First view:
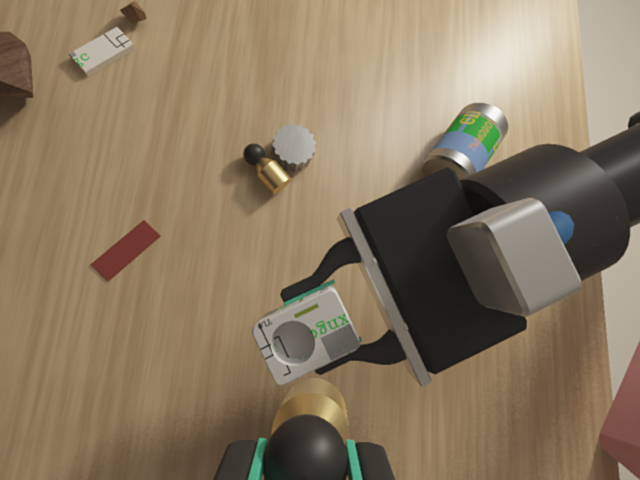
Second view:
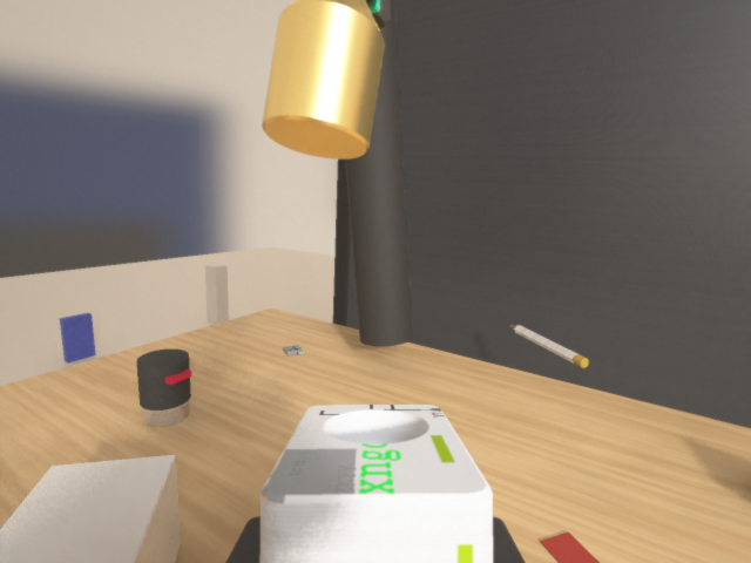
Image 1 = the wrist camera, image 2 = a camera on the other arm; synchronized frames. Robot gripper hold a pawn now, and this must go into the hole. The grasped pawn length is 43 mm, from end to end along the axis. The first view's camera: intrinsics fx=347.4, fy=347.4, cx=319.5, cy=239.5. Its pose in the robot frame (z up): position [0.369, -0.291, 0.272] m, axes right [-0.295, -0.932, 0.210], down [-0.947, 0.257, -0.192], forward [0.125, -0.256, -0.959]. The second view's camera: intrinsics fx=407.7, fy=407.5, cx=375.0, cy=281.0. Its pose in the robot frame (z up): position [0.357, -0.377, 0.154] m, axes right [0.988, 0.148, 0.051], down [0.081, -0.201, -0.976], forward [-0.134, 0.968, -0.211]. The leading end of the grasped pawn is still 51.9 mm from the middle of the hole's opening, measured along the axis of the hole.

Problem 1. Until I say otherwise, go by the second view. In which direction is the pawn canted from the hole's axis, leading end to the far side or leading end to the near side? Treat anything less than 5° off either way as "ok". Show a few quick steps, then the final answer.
Leading end at x=316, y=141
20 mm back along its center line: x=333, y=31
If it were straight, that would be at x=316, y=32
The difference has a component of 2.3 px to the near side
At about 3.6 px/mm, that's 2.3 / 3.6 = 0.6 mm
Its back end leans asin(0.6 / 20) = 2° that way, so its leading end points to the far side
Final answer: ok
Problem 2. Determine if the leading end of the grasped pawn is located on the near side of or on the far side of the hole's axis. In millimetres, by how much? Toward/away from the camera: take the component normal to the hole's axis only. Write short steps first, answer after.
The second view: leading end at x=316, y=141, hole at x=376, y=424
The first view: leading end at x=314, y=411, hole at x=293, y=343
Let g be the gap along the axis, d the offset away from the second view's camera, and s the offset to the right in the second view
s ≈ -11.1 mm
In the second view it looks 47.7 mm out along the axis: 0.95 g + 0.3 d + 0.02 s = 47.7
In the first view it looks 11.4 mm across the axis (right is positive): -0.72 d - 0.69 s = 11.4
Solving: g = 52.1 mm, d = -5.2 mm
Final answer: Near side, 5.2 mm
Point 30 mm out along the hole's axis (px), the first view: x=287, y=364
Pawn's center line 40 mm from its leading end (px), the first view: x=303, y=475
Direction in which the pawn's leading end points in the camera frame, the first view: [0.03, 0.19, 0.98]
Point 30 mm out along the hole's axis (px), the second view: x=376, y=266
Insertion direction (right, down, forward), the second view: [0.00, 1.00, -0.03]
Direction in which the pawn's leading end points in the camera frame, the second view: [-0.15, 0.99, -0.01]
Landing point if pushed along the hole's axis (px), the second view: x=314, y=435
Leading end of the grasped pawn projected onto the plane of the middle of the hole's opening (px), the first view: x=314, y=359
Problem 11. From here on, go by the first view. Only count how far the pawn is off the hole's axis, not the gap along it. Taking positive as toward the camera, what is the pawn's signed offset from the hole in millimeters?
-5.9 mm
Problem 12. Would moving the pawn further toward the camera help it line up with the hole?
Yes
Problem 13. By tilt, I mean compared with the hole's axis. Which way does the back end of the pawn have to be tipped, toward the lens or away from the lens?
Away from the lens
